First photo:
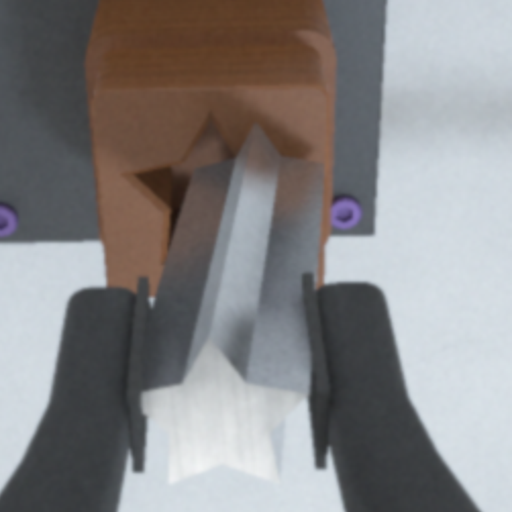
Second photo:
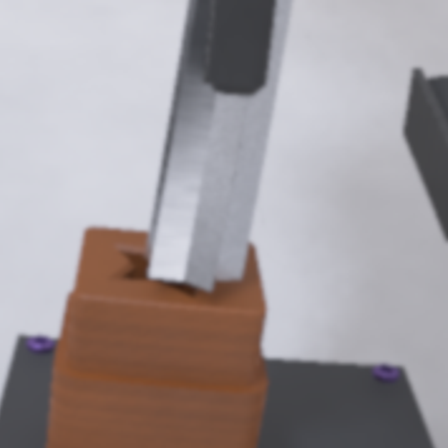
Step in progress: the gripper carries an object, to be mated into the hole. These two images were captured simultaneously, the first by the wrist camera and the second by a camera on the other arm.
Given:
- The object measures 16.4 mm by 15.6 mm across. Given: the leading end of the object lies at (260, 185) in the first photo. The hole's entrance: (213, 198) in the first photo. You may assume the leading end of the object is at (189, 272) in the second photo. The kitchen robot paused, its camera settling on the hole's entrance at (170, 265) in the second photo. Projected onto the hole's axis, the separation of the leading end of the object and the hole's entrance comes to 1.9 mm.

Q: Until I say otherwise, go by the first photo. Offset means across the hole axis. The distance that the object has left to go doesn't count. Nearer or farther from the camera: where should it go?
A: farther
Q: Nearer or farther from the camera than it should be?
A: nearer
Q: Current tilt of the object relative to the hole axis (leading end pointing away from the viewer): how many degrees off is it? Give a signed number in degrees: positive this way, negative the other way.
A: 3.8
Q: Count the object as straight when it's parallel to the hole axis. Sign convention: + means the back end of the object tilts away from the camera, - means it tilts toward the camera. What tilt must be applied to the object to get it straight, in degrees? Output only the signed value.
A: +3.8
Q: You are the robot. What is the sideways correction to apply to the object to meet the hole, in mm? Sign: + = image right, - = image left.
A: -6.2 mm
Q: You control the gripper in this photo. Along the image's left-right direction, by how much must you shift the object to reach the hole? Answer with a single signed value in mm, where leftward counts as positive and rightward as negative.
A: +6.2 mm
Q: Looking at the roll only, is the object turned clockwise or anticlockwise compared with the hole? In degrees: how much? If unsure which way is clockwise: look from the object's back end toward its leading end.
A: 3.9° anticlockwise
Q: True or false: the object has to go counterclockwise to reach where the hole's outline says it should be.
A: False.
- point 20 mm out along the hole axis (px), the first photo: (213, 281)
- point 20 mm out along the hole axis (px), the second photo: (183, 153)
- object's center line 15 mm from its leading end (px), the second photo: (205, 183)
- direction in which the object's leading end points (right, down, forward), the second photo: [-0.15, 0.98, 0.13]
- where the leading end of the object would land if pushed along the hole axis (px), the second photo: (187, 282)
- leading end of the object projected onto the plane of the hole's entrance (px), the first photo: (260, 178)
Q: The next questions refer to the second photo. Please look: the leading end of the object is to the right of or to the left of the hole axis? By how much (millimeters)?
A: 3.2 mm right
